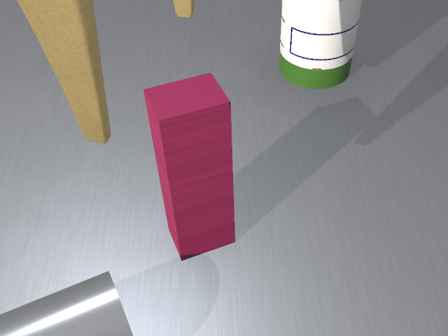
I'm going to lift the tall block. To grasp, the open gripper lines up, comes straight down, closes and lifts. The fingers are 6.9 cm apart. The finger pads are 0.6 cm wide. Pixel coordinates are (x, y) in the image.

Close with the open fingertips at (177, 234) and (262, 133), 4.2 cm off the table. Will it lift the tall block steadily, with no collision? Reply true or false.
false
